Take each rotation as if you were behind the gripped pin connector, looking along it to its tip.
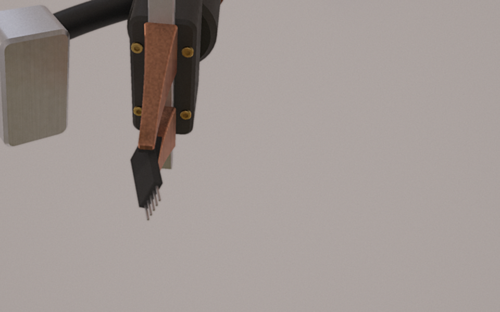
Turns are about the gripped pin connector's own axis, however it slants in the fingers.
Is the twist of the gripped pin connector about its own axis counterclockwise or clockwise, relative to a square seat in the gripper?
Counterclockwise

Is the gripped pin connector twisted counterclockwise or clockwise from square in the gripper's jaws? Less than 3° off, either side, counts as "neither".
Counterclockwise
